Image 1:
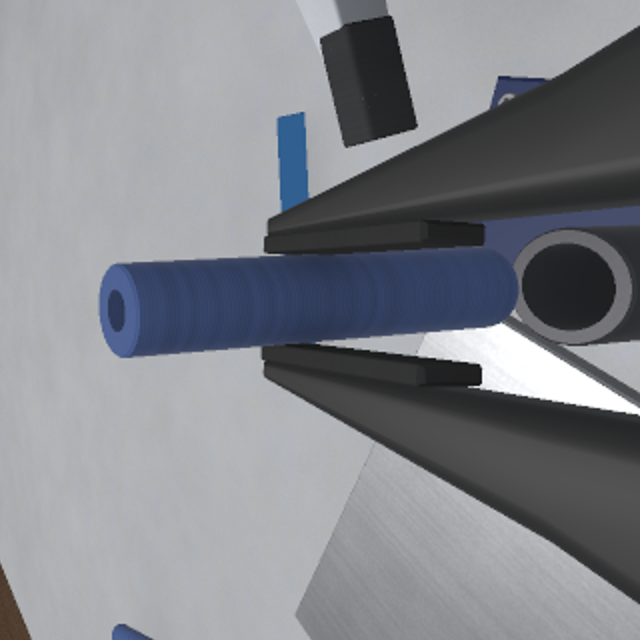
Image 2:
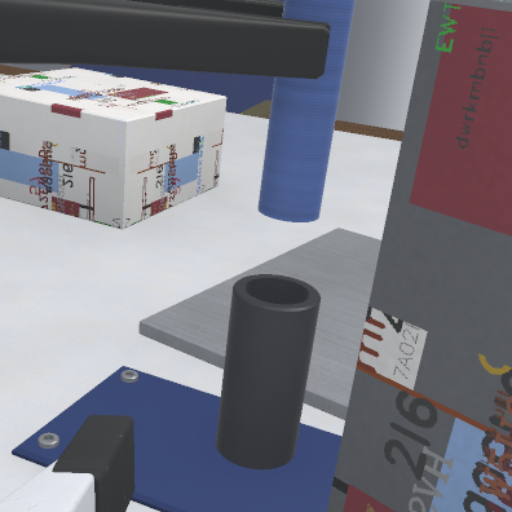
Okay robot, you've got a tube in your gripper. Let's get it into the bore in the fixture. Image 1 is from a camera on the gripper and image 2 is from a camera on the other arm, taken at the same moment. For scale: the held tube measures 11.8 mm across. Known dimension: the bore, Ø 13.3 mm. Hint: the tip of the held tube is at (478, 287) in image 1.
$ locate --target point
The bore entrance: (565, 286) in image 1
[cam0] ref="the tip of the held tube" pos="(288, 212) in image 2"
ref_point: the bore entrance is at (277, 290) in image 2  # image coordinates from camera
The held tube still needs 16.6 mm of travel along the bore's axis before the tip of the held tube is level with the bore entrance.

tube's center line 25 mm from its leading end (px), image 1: (331, 296)
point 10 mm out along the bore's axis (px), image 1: (514, 290)
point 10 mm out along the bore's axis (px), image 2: (283, 243)
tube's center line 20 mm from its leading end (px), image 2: (304, 104)
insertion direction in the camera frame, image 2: [-0.11, 0.88, 0.46]
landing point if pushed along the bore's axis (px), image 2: (277, 292)
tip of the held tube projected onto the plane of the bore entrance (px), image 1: (565, 281)
